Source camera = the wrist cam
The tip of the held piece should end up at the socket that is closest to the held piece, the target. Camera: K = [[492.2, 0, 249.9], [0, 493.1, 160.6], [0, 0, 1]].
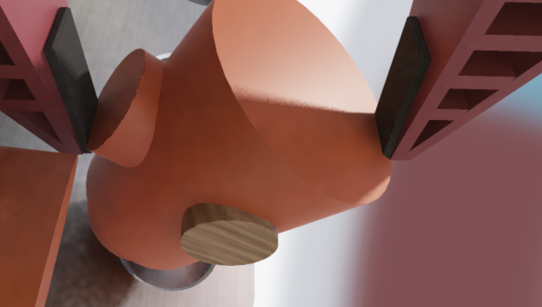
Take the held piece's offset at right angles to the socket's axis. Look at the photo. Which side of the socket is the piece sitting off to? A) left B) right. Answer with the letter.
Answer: A
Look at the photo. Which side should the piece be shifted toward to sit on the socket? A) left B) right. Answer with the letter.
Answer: B
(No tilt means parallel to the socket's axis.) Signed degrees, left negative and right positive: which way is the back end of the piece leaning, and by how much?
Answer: +19°
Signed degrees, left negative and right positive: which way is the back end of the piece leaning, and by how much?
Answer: +19°
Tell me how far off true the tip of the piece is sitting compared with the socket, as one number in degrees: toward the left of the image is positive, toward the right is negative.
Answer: 19°
